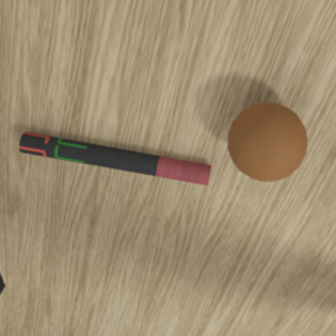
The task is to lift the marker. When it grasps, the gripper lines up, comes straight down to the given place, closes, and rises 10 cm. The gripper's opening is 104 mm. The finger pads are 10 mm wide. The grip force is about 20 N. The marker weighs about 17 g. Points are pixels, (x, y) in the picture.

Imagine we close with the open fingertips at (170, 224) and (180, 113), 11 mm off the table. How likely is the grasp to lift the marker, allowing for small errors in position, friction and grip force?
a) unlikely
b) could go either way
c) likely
b
